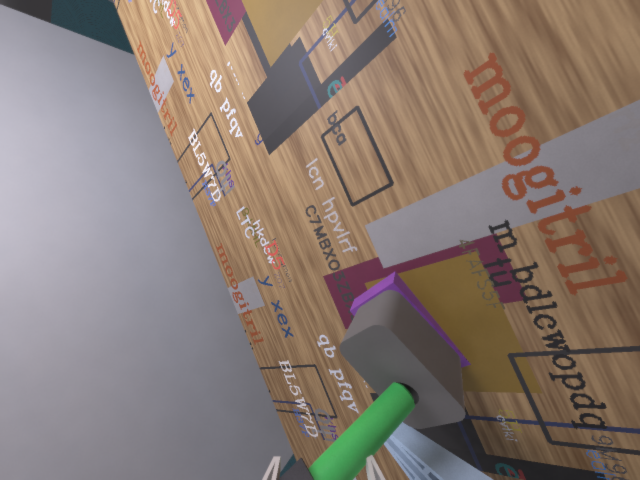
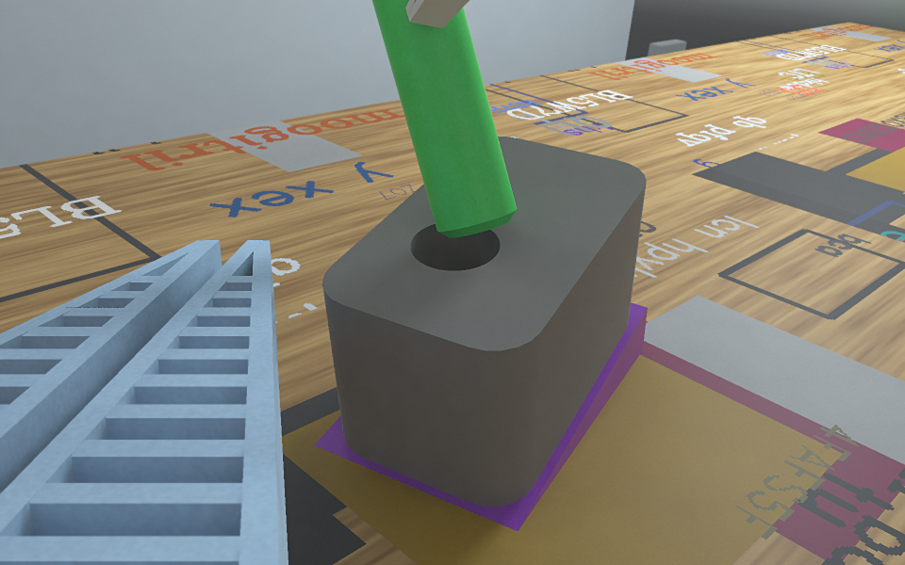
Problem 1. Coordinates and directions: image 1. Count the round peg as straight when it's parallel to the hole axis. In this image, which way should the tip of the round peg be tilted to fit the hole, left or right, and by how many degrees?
Left, 28 degrees

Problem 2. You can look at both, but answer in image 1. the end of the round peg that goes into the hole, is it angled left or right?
right

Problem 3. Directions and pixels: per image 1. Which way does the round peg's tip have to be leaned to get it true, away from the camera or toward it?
Away

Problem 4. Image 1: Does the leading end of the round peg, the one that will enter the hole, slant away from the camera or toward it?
toward

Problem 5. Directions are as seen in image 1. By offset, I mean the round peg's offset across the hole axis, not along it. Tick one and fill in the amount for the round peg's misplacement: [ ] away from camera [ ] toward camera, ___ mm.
Toward camera, 5.2 mm

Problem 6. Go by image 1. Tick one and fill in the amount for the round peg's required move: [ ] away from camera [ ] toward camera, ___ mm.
Away from camera, 5.2 mm

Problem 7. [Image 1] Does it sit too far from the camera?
No.
